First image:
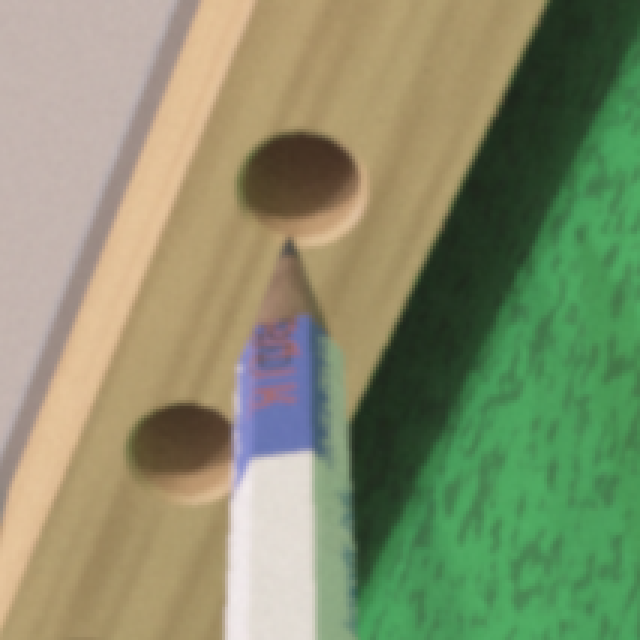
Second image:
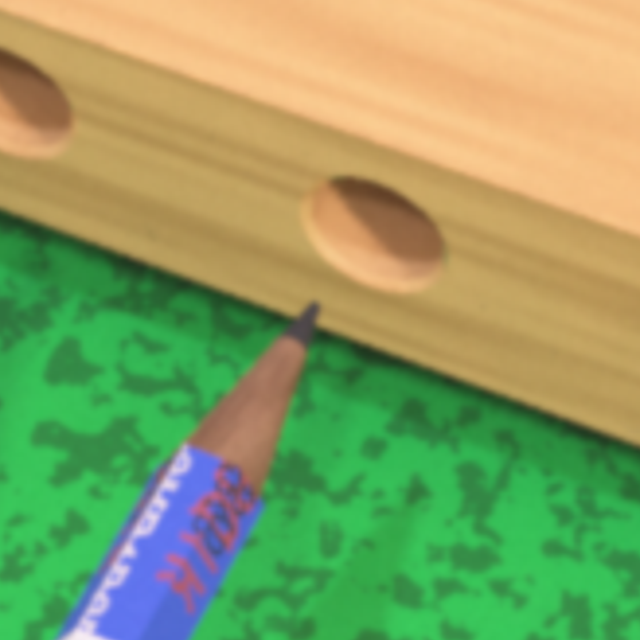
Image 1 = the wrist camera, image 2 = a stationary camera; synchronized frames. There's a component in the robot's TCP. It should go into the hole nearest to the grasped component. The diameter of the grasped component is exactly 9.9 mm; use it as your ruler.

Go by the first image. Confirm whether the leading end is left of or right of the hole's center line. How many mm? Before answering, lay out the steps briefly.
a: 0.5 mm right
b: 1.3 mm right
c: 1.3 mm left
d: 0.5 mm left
Leading end at [290, 242], hole at [302, 189]
Gap along the axis ≈ 10.4 mm
Pushed straight in, it lands at [290, 194]
Its miss has a component of 12.0 px left
Scale that way ≈ 9.24 px/mm
Offset = 12.0 / 9.24 = 1.3 mm
=> c
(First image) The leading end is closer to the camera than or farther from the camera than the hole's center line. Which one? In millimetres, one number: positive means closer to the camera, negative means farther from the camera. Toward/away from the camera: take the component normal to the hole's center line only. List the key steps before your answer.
The first image: leading end at [290, 242], hole at [302, 189]
The second image: leading end at [316, 305], hole at [373, 234]
Let g be the gap along the axis, d the offset away from the first image's camera, and s the offset to the right in the first image
s ≈ -1.3 mm
In the first image it looks 5.4 mm out along the axis: 0.47 g + 0.88 d + 0.01 s = 5.4
In the second image it looks 7.9 mm out along the axis: 0.8 g + 0.37 d + 0.48 s = 7.9
Solving: g = 10.4 mm, d = 0.6 mm
=> -0.6
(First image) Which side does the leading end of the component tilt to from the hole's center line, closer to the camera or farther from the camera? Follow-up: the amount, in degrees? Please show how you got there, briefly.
If it were straight, the component would be seen about 30° from end-on
It's seen about 30° from end-on
Its tail end leans 30 - 30 = 0°
=> 0 degrees
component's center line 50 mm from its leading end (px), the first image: [290, 552]
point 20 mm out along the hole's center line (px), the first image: [303, 284]
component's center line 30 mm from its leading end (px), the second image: [170, 555]
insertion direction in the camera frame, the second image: [0.46, -0.68, 0.57]
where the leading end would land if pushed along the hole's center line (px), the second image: [363, 223]
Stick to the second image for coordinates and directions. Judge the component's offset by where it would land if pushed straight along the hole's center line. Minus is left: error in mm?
-1.3 mm
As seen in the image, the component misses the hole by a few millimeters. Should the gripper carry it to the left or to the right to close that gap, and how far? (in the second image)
To the right, 1.3 mm
